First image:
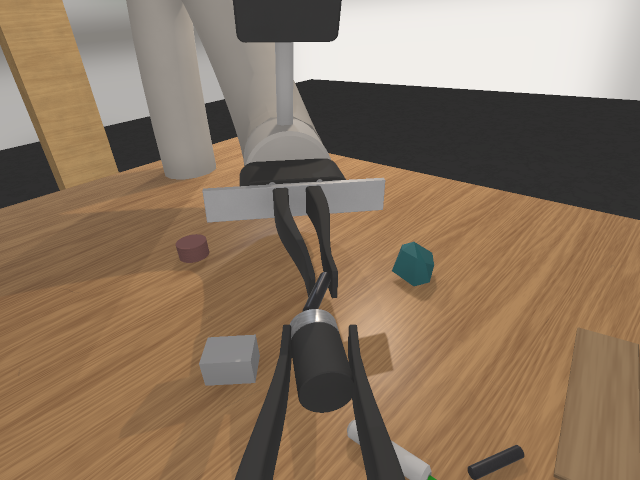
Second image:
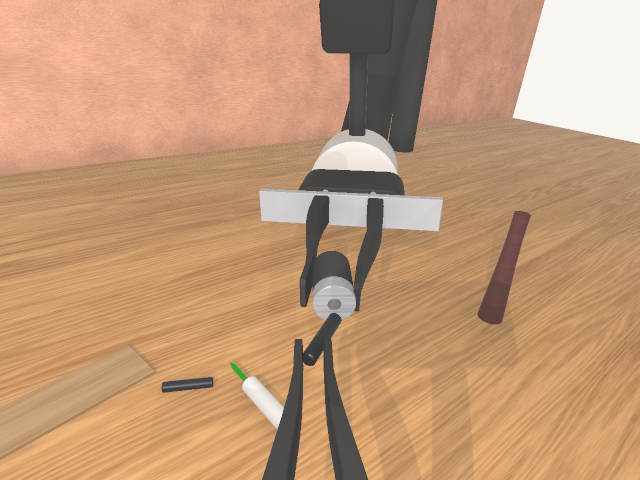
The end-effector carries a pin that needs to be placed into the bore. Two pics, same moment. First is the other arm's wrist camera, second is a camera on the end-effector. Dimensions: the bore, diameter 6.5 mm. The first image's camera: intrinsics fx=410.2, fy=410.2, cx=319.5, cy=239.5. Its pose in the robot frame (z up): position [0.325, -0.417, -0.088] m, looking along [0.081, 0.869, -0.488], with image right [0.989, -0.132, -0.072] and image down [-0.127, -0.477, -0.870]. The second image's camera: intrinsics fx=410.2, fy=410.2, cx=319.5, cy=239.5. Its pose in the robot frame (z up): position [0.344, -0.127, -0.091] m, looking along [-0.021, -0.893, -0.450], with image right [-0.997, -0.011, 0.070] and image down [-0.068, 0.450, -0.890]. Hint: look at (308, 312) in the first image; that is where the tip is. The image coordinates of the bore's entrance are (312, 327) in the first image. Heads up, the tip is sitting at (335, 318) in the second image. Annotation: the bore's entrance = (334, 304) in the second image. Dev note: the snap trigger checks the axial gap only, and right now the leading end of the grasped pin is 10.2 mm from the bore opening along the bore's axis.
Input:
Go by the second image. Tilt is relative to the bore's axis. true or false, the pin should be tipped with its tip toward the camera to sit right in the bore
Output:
true

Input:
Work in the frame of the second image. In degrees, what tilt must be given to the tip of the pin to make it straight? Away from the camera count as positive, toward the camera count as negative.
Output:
-3°

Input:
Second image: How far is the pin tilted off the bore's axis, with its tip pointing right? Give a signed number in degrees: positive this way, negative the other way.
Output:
+25

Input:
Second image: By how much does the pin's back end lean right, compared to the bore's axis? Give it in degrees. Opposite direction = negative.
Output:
-25
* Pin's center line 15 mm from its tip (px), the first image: (318, 293)
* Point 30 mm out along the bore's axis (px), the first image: (303, 286)
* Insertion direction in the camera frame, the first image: [0.17, 0.47, -0.86]
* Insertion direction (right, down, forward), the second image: [-0.02, -0.45, 0.89]
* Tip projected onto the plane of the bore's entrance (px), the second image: (334, 304)
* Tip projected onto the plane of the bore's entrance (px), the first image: (312, 328)
